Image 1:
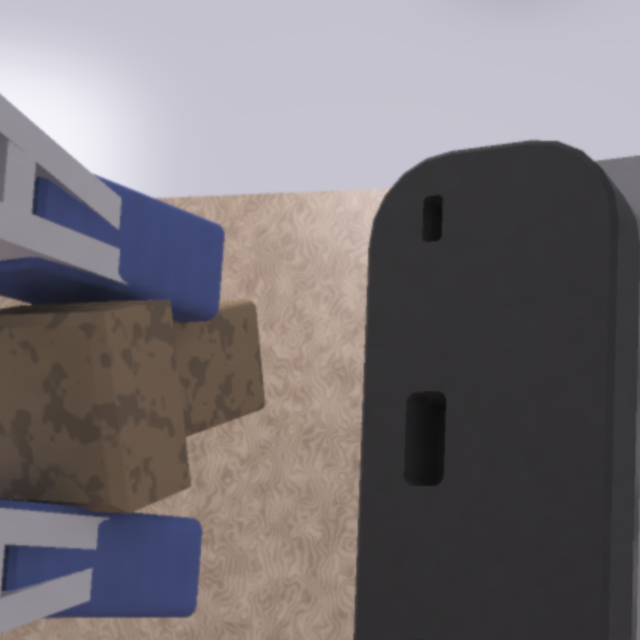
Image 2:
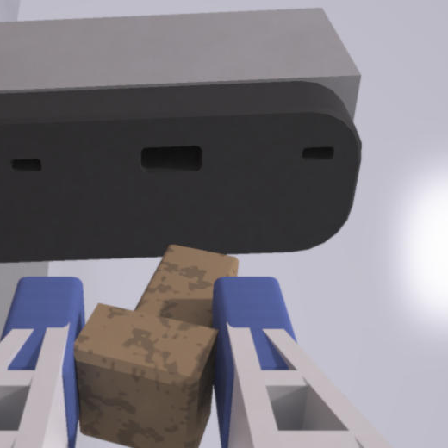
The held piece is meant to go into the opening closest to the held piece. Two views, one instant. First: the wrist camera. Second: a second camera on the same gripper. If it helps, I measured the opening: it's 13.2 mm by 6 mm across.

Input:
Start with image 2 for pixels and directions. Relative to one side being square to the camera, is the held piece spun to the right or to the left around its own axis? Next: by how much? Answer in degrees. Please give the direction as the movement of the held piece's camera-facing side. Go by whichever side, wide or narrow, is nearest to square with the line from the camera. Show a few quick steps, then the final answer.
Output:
Across its tip, its midline runs from (174, 253) to (234, 265)
Square to the camera, that would run from (175, 246) to (232, 272)
So it's rolled about 17° to the left
Answer: 17° left

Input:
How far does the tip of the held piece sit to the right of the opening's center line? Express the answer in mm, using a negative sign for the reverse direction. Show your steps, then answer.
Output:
Tip at (203, 259), opening at (171, 159)
Gap along the axis ≈ 40.8 mm
Pushed straight in, it lands at (190, 141)
Its miss has a component of 20.7 px to the right
Scale that way ≈ 4.77 px/mm
Offset = 20.7 / 4.77 = 4.3 mm
Answer: 4.3

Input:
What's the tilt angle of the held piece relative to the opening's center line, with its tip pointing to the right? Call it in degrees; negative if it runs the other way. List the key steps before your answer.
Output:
Tip at (203, 259)
30 mm back along its center line: (144, 386)
If it were straight, that would be at (219, 394)
The difference has a component of 73.6 px to the left
At about 7.47 px/mm, that's 73.6 / 7.47 = 9.9 mm
Its back end leans asin(9.9 / 30) = 19° that way, so its tip points to the right
Answer: 19

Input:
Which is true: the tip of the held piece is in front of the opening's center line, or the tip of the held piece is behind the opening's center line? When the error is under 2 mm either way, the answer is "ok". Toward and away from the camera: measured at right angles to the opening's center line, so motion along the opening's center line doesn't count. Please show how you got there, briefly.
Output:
Image 2: tip at (203, 259), opening at (171, 159)
Image 1: tip at (246, 354), opening at (424, 438)
Let g be the gap along the axis, d the offset away from image 2's camera, and s the offset to the right in image 2
s ≈ 4.3 mm
In image 2 it looks 16.3 mm out along the axis: 0.48 g + 0.88 d - 0.03 s = 16.3
In image 1 it looks 21.4 mm out along the axis: 0.41 g - 0.85 d + 0.34 s = 21.4
Solving: g = 41.0 mm, d = -3.7 mm
Answer: in front
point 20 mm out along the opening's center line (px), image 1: (361, 417)
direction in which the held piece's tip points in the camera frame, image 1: [0.43, -0.26, 0.86]
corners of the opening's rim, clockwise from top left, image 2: (139, 147), (202, 145), (202, 171), (140, 173)
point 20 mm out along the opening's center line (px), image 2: (174, 211)
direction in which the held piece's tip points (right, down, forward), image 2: [0.32, -0.64, 0.69]
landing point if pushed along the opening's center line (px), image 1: (399, 410)
